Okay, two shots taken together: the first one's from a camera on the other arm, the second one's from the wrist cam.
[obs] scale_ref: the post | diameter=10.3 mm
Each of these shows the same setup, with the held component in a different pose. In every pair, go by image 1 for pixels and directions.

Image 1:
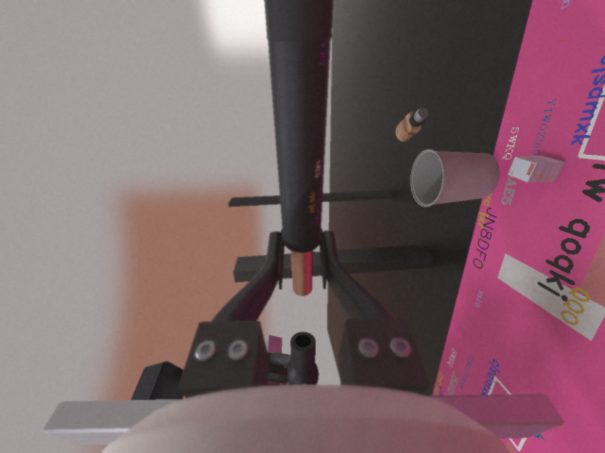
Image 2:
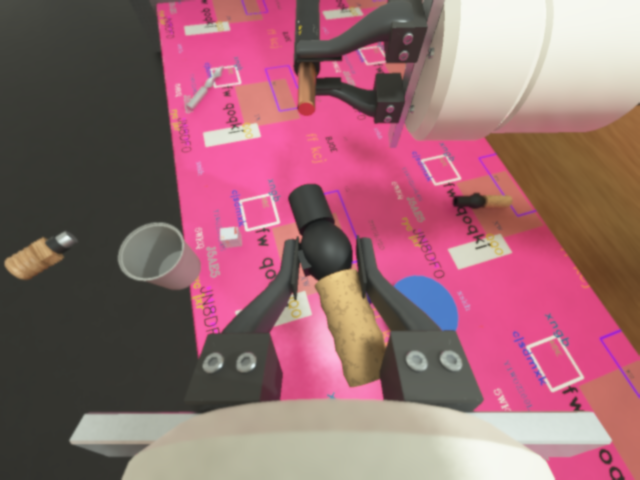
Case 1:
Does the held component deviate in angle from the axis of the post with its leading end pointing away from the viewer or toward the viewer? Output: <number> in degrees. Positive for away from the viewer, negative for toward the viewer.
18

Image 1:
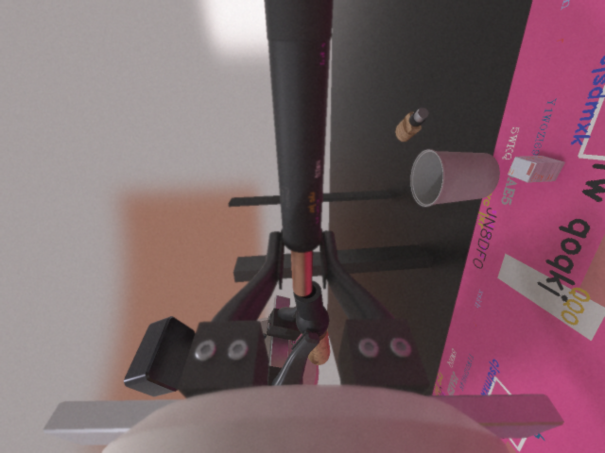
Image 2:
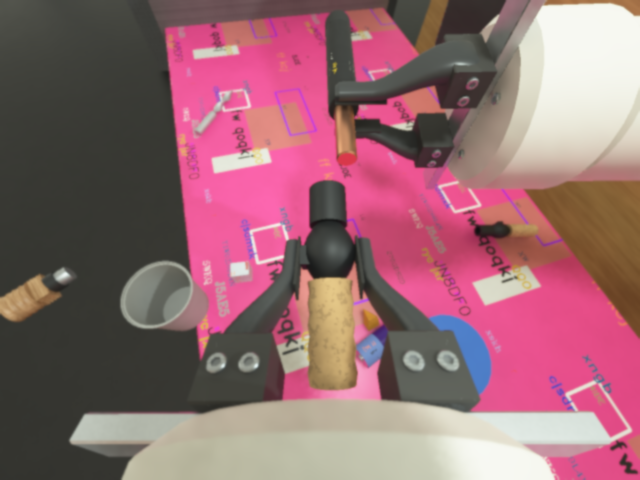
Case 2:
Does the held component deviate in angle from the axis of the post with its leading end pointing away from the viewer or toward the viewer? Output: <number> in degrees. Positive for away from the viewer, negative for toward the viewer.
0

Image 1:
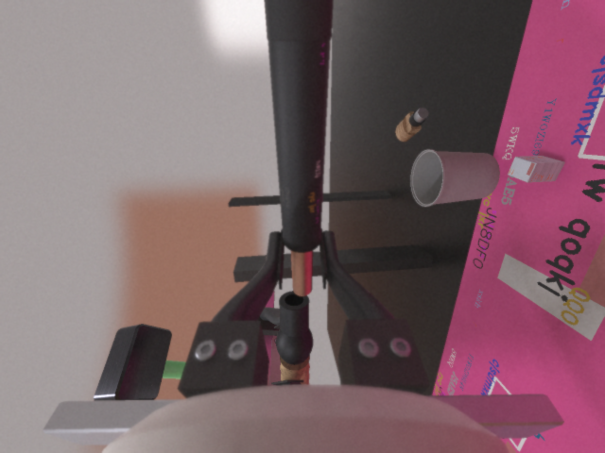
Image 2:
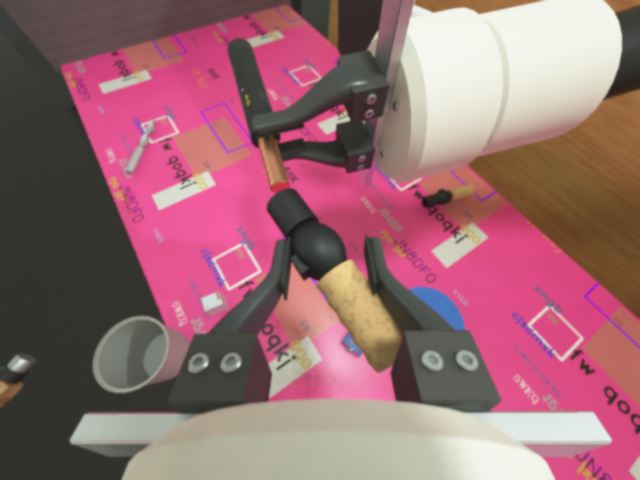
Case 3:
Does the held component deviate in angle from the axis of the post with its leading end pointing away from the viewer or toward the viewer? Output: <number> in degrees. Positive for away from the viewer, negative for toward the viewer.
17

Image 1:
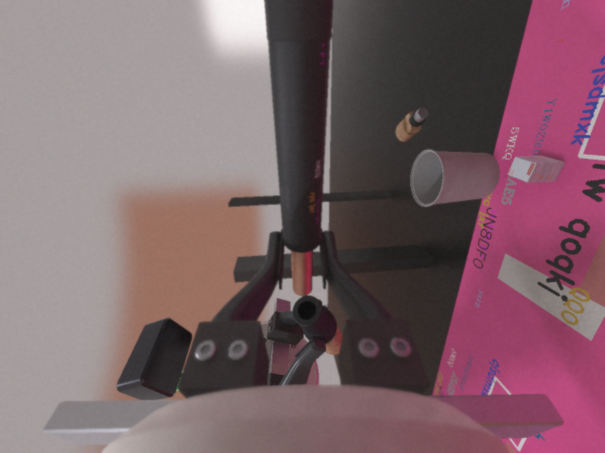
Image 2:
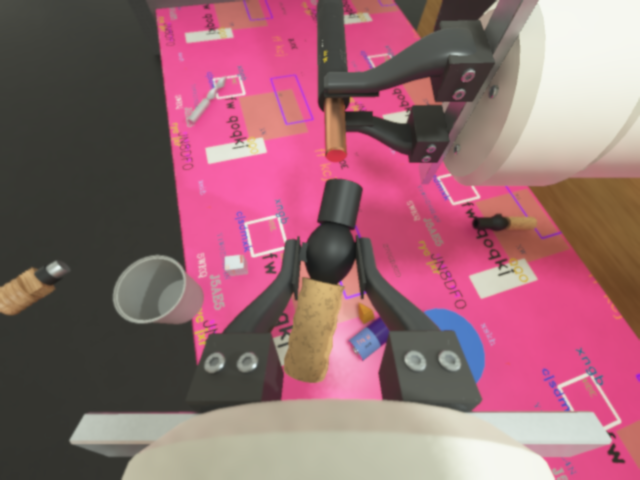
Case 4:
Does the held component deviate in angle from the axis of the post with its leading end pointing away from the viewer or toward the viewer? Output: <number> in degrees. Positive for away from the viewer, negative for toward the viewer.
-14
